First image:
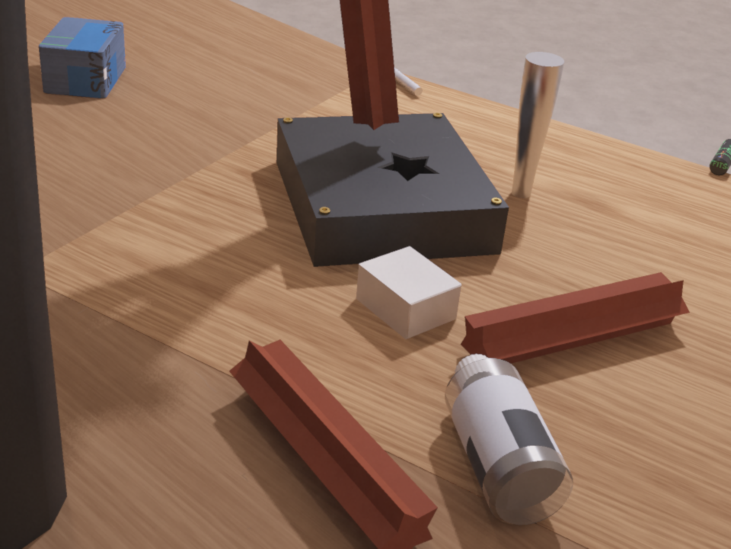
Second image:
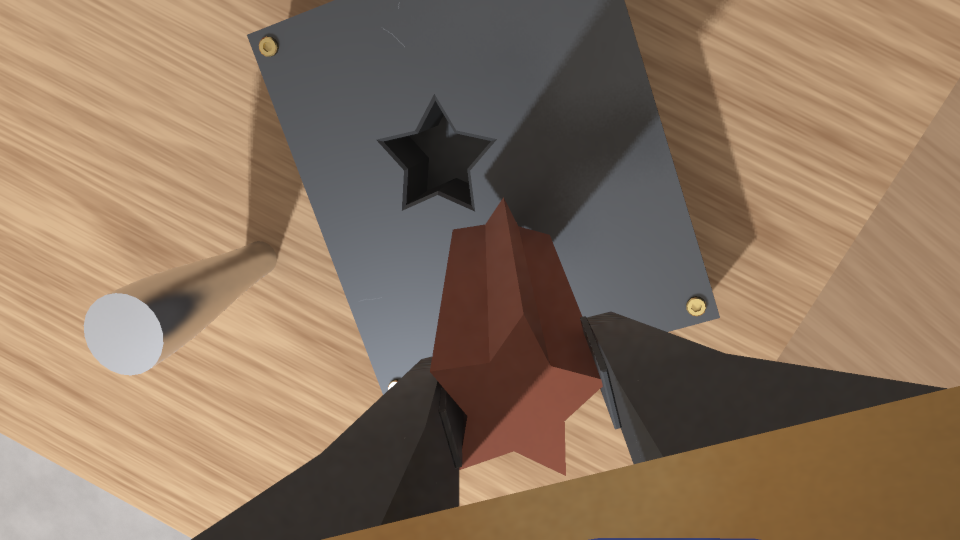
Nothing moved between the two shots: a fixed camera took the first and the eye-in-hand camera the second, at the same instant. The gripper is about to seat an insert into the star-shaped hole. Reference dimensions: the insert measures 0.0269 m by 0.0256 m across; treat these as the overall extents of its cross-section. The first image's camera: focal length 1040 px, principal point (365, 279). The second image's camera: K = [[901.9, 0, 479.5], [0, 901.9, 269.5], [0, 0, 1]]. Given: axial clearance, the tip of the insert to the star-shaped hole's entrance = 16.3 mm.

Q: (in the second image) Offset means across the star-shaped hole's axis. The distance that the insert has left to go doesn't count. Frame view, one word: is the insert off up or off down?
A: down

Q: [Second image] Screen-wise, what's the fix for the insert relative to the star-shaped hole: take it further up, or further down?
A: Take it further up on the screen.

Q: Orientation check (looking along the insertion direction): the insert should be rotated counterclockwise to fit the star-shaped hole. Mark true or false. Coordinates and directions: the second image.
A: True

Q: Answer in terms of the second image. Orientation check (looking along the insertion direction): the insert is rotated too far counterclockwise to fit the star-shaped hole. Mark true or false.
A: False

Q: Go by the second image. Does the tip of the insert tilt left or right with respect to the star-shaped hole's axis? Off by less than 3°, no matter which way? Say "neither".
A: left

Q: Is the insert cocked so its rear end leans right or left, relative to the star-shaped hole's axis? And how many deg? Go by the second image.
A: right, 10°

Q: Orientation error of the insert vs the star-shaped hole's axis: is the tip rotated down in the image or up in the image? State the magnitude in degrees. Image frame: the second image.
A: down, 1°

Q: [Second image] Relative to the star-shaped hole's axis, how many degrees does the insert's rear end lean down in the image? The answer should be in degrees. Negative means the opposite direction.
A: -1

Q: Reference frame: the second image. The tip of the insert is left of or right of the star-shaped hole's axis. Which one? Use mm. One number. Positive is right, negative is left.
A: 21
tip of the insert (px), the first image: (377, 119)
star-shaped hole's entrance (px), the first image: (408, 166)
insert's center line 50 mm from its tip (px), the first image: (369, 37)
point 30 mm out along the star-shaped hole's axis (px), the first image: (414, 117)
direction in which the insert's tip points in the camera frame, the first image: [0.10, 0.83, 0.55]
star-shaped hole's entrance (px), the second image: (436, 159)
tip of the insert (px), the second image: (500, 247)
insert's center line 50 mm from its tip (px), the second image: (505, 292)
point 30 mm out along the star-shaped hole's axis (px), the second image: (411, 173)
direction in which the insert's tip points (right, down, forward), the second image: [0.00, -0.23, 0.97]
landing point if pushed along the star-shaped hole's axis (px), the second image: (508, 235)
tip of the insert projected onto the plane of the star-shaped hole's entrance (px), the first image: (375, 145)

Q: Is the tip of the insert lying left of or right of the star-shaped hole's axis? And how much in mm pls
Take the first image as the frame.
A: left, 21 mm
